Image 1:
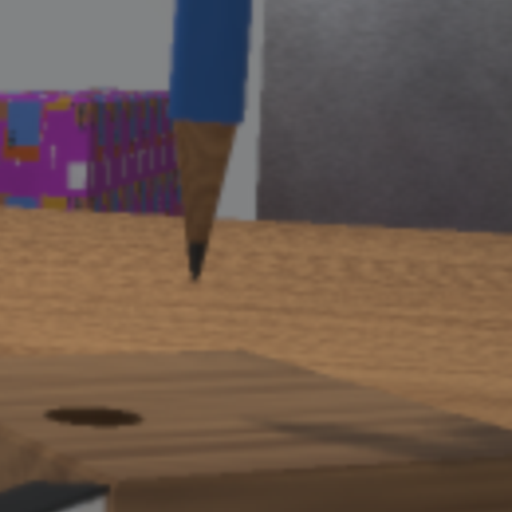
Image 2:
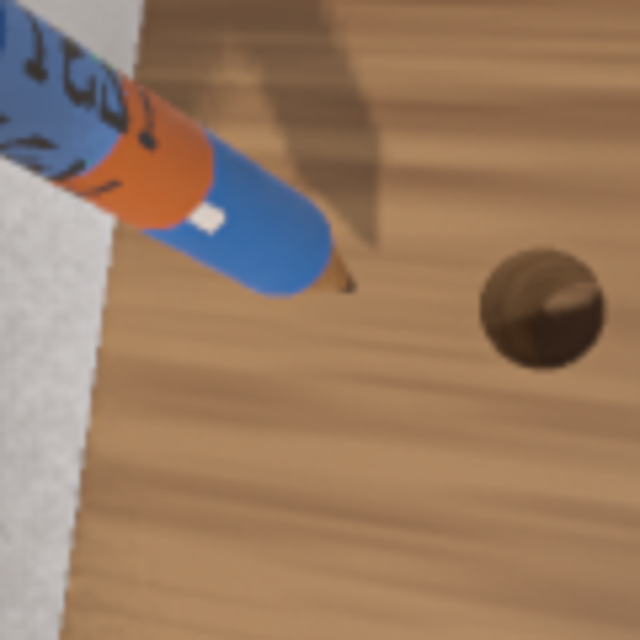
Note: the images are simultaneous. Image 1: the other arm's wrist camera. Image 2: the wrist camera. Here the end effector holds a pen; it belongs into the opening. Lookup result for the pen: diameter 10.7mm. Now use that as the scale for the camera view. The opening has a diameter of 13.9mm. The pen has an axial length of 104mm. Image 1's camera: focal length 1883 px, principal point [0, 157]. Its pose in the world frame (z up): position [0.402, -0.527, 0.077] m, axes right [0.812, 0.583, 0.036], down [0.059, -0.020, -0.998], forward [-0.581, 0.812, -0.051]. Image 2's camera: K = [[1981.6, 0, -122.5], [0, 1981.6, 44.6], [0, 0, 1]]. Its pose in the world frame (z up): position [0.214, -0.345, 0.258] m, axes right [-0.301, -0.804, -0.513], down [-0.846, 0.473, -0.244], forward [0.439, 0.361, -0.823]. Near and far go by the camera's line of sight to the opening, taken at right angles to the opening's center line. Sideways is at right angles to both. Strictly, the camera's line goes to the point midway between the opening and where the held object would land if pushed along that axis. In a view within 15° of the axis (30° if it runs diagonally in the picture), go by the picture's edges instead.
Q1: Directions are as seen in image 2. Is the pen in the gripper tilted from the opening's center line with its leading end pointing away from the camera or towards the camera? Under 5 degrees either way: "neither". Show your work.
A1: If it were straight, the pen would be seen about 20° from end-on
It's seen about 21° from end-on
Its back end leans 21 - 20 = 1° away from the camera, so its leading end points towards the camera
Answer: neither

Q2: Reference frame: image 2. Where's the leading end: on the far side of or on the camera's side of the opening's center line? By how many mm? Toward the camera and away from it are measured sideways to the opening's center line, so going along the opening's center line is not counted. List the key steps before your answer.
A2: Image 2: leading end at [352, 287], opening at [541, 308]
Image 1: leading end at [194, 280], opening at [94, 416]
Let g be the gap along the axis, d the offset away from image 2's camera, and s the offset downward in image 2
s ≈ 7.3 mm
In image 2 it looks 18.0 mm out along the axis: 0.26 g + 0.96 d - 0.06 s = 18.0
In image 1 it looks 19.6 mm out along the axis: 0.98 g + 0.02 d + 0.18 s = 19.6
Solving: g = 18.4 mm, d = 14.2 mm
Answer: 14.2 mm to the far side

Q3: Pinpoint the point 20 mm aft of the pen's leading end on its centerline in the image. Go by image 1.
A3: [204, 139]

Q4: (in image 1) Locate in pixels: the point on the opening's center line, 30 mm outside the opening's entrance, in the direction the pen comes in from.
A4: [102, 198]

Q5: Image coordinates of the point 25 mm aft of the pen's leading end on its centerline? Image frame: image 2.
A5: [272, 239]

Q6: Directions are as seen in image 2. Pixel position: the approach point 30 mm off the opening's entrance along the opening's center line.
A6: [470, 268]

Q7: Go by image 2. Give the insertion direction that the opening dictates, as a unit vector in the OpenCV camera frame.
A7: [0.51, 0.24, 0.82]

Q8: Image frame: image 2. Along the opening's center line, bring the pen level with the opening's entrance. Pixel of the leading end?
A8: [401, 309]

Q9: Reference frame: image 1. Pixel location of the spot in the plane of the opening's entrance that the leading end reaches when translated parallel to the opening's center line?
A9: [189, 409]

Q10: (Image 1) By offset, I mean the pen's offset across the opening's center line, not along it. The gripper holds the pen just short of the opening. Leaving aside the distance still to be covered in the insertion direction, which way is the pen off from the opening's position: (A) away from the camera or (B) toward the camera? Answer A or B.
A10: A

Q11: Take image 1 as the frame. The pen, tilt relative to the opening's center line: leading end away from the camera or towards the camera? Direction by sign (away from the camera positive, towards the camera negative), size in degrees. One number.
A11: 2

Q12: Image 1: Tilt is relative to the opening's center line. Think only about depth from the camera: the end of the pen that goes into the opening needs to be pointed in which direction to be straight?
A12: Toward the camera
